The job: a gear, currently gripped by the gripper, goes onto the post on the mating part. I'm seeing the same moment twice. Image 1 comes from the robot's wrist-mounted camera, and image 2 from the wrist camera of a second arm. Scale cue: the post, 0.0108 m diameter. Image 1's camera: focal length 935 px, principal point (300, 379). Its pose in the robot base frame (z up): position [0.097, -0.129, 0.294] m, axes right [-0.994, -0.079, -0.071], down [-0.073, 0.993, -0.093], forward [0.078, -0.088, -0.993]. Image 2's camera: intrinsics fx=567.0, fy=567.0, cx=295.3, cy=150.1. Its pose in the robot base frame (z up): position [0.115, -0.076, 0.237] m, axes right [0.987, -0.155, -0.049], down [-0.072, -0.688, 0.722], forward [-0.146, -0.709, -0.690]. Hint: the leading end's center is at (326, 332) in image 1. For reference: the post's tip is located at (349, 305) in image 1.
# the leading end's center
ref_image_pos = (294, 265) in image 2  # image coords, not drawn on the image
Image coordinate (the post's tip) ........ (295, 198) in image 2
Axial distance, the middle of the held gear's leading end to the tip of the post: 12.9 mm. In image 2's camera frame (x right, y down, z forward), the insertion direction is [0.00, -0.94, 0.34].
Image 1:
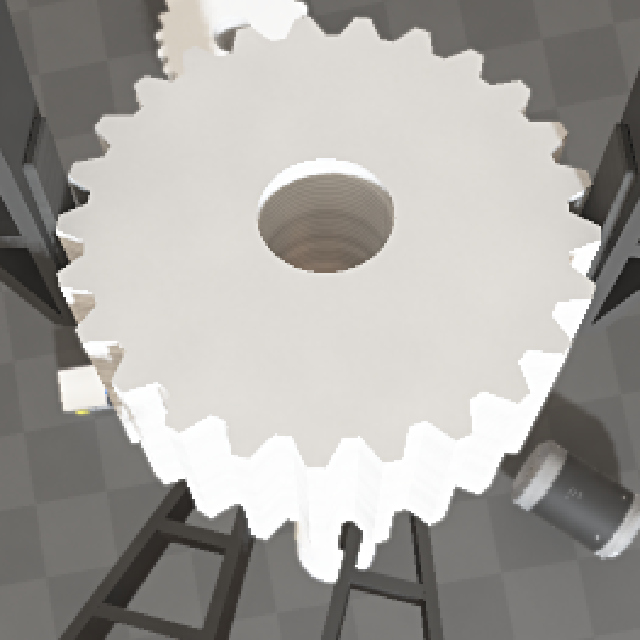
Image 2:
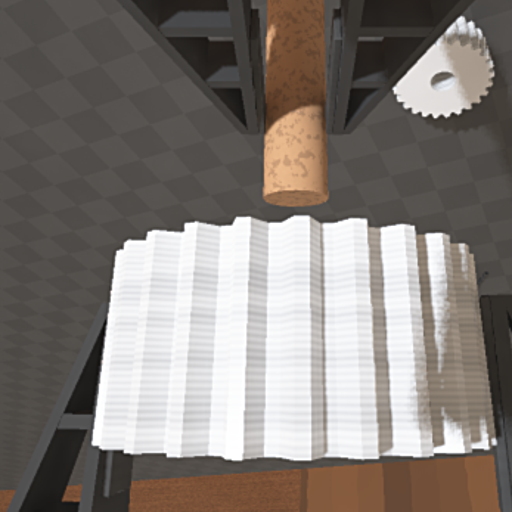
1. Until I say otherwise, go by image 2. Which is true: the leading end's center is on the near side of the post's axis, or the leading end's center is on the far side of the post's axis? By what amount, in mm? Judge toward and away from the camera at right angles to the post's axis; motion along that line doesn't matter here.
12.6 mm to the near side
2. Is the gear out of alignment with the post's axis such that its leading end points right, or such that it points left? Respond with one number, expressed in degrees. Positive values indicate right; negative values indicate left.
0
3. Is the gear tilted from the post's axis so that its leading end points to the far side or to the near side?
Far side
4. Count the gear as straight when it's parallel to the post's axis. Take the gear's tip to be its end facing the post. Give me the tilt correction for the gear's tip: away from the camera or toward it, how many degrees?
Toward the camera, 4°
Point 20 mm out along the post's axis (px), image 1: (355, 201)
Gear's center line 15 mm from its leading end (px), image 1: (325, 255)
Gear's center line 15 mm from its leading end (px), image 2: (294, 382)
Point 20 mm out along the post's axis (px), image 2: (295, 323)
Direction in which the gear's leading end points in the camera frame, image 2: [0.00, -0.92, 0.39]
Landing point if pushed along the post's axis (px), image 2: (294, 176)
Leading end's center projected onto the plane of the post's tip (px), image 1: (325, 389)
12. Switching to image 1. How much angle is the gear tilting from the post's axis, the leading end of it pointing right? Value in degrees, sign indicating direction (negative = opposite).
1
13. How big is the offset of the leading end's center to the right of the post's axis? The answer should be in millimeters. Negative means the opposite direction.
-2.5
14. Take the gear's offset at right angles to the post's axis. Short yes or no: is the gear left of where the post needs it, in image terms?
Yes
